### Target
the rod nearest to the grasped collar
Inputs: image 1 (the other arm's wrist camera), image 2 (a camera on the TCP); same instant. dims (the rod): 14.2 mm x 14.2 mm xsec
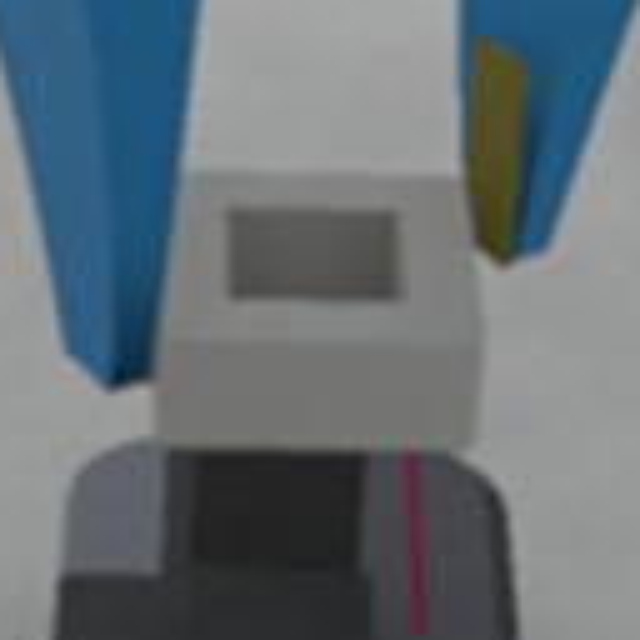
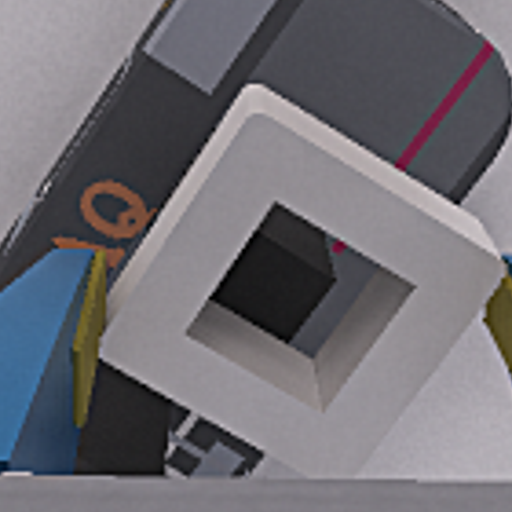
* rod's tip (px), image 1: (280,402)
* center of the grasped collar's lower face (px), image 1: (309,361)
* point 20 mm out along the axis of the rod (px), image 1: (291,195)
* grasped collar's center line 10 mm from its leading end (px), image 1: (315,260)
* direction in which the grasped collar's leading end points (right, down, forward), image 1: [-0.05, 0.83, 0.56]
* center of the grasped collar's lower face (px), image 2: (291,263)
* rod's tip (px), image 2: (234,299)
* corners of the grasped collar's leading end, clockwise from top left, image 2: (250,77), (485,223), (329,434), (101,303)
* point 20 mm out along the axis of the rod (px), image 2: (238,401)
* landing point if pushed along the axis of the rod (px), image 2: (291,263)
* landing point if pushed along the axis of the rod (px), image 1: (309,362)

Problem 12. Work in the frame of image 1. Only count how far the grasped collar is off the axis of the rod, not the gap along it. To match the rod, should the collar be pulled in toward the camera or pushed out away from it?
Pulled in

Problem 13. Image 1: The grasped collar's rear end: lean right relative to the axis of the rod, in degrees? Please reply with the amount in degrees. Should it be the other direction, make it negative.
0

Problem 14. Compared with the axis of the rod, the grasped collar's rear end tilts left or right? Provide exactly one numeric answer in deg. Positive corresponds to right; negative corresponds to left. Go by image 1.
0

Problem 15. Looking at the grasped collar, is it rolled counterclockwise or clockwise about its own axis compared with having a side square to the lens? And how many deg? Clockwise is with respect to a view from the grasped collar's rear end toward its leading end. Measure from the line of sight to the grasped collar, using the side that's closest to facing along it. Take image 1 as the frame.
counterclockwise, 4 degrees

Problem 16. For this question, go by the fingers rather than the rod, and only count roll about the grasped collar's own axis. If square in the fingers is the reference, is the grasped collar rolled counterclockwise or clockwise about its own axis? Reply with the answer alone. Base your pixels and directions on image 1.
clockwise
